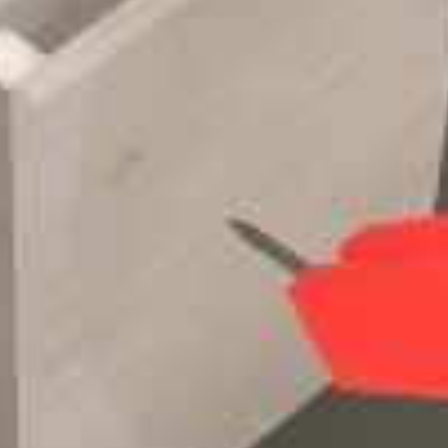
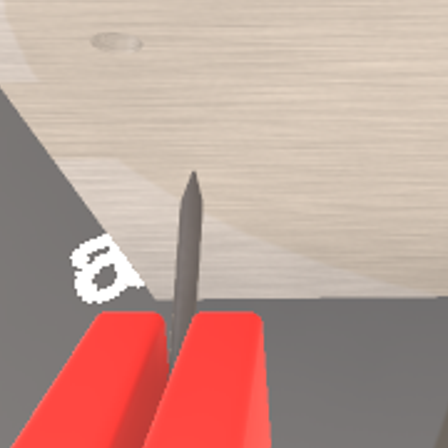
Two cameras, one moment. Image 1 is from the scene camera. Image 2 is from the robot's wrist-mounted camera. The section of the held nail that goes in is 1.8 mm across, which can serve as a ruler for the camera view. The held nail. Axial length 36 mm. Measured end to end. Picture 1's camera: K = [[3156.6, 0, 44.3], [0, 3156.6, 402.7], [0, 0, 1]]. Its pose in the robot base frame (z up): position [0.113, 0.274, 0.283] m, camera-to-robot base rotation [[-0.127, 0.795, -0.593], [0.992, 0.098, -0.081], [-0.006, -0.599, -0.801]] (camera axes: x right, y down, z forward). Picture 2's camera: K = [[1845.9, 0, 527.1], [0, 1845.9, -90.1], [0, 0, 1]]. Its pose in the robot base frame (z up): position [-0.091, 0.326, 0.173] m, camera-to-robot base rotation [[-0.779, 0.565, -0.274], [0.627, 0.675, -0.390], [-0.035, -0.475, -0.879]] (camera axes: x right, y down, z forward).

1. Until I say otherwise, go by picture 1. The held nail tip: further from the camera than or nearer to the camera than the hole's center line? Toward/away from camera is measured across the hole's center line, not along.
Further

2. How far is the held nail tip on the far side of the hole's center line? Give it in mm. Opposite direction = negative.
7.7

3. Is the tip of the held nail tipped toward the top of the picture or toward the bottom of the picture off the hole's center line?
Down

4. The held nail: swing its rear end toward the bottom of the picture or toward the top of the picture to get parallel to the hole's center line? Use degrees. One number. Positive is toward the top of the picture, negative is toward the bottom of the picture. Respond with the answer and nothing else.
-3
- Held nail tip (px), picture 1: (227, 219)
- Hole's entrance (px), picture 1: (125, 168)
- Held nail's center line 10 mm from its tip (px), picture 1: (300, 268)
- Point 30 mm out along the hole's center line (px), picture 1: (339, 333)
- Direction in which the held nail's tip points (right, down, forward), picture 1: [-0.72, -0.53, 0.46]
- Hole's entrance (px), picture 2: (116, 43)
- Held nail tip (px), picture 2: (194, 171)
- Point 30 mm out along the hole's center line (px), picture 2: (73, 417)
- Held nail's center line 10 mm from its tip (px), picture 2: (185, 290)
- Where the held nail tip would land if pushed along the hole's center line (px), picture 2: (203, 68)
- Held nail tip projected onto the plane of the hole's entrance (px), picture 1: (165, 171)
